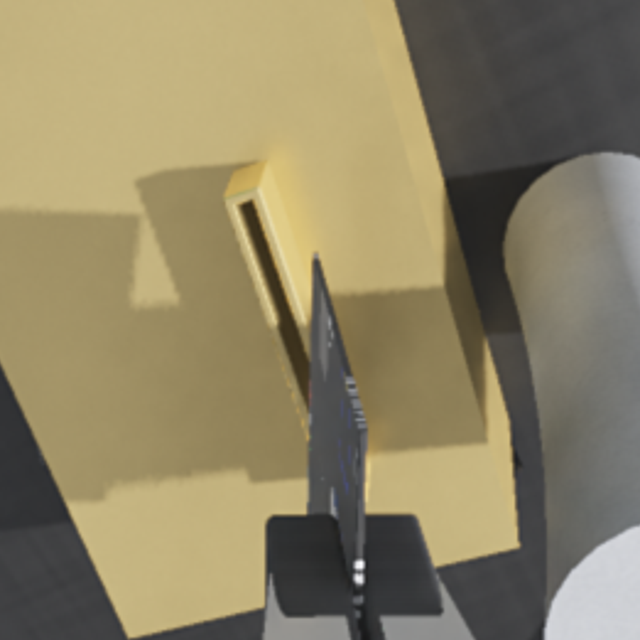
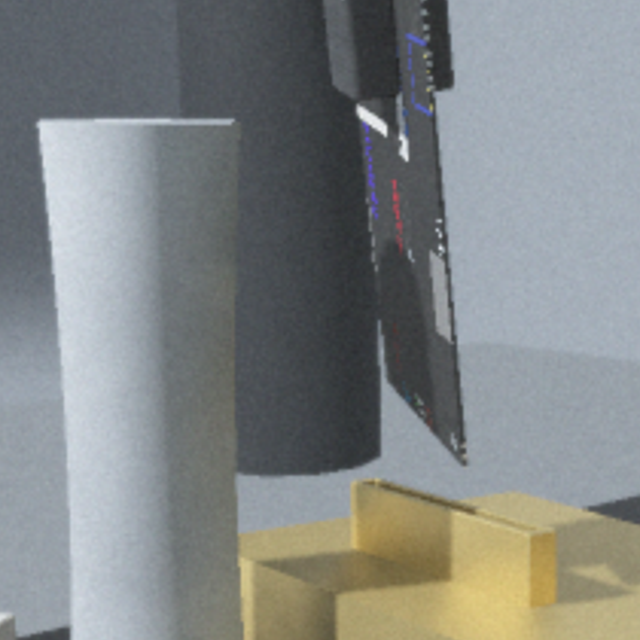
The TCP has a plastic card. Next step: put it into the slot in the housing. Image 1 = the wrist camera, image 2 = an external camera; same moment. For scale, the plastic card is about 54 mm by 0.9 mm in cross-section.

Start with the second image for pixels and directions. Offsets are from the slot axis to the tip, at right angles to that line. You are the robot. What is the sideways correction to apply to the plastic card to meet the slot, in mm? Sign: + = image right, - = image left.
+4.2 mm

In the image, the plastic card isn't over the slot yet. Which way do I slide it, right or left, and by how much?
Right, 4.2 mm

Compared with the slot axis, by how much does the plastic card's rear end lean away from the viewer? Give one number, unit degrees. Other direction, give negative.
-10

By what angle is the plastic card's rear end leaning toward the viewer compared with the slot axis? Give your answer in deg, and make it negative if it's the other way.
10

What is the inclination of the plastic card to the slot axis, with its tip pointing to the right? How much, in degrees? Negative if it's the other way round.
5

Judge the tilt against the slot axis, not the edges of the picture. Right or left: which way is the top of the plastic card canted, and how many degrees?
Left, 5 degrees

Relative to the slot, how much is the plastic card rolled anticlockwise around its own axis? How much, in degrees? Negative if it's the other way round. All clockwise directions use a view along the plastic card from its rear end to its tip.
-19

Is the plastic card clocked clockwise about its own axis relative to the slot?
yes

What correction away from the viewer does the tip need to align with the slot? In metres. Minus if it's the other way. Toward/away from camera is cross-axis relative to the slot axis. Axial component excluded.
-0.0027

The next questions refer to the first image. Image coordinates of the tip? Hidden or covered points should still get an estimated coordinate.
(311, 422)

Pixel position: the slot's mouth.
(298, 360)

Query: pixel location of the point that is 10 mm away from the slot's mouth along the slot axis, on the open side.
(293, 385)

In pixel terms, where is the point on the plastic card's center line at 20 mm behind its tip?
(318, 464)

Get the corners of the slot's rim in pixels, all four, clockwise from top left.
(234, 205), (252, 199), (356, 498), (339, 502)

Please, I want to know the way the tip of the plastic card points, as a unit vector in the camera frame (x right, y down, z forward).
[0.03, -0.46, 0.89]

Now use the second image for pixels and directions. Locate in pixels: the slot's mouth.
(447, 503)

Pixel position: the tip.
(424, 422)

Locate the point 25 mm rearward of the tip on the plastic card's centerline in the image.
(412, 295)

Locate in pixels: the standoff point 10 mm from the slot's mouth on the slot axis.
(447, 452)

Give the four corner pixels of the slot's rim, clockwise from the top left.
(361, 481), (374, 479), (544, 528), (530, 531)

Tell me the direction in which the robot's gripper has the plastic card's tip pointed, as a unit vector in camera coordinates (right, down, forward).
[0.06, 0.93, 0.36]

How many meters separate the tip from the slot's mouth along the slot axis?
0.0153 m

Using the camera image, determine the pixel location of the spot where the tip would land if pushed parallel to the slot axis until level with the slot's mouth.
(425, 500)

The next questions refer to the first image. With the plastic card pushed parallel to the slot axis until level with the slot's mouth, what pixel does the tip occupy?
(318, 381)

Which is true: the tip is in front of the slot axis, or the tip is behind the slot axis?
behind

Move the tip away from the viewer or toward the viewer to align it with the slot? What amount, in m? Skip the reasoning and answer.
toward, 0.0032 m

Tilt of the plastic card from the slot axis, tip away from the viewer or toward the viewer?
away
